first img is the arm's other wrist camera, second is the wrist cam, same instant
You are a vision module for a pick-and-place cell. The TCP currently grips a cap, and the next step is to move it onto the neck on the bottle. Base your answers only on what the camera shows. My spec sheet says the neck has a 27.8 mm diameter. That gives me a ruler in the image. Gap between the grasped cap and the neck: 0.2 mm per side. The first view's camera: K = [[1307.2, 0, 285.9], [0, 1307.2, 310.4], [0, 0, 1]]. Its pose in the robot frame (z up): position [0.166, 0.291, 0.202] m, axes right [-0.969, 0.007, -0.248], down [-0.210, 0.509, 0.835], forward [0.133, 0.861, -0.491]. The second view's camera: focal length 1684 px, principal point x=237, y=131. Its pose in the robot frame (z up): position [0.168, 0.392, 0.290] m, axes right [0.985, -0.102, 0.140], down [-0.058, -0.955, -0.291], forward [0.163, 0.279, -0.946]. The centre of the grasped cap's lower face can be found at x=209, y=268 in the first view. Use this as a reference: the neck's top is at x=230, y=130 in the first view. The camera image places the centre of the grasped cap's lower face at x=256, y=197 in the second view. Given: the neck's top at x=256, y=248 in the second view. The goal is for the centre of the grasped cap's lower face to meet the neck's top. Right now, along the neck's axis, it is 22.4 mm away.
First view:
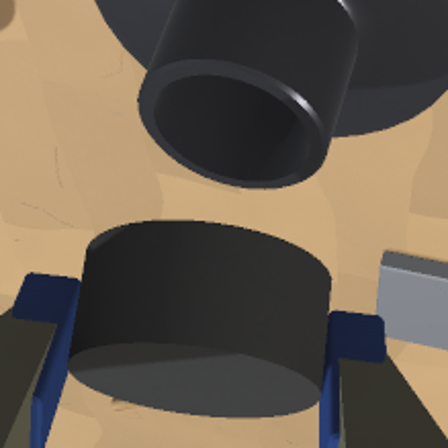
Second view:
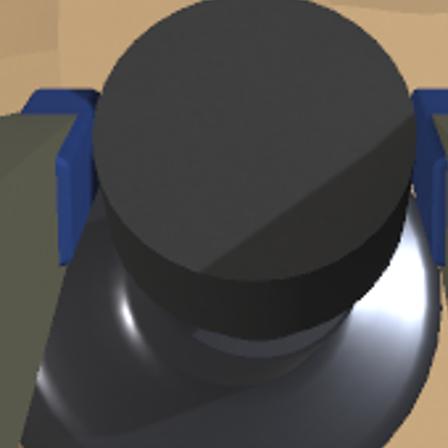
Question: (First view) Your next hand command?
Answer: Tilt the cap's back end 11° left and 9° toward the camera, pivoting on its leading end. Shift the cap 3.4 mm left. Then push it straight on.
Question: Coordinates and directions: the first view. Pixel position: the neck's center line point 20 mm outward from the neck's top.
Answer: x=190, y=246
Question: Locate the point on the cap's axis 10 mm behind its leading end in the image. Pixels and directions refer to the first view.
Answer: x=200, y=340
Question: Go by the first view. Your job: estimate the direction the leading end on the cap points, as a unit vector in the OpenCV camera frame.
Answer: [0.10, -0.94, 0.33]
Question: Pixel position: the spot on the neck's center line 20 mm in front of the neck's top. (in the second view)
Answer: x=283, y=207
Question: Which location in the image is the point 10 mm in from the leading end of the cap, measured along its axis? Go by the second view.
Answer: x=255, y=156
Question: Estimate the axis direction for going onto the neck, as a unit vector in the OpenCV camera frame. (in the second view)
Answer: [-0.14, 0.29, 0.95]
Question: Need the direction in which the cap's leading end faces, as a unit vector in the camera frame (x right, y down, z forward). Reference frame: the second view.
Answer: [0.02, 0.46, 0.89]
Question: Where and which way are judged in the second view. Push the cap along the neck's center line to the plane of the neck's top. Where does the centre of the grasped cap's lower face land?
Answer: x=228, y=244
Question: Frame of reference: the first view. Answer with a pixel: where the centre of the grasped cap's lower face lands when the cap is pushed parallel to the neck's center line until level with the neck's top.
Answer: x=253, y=138
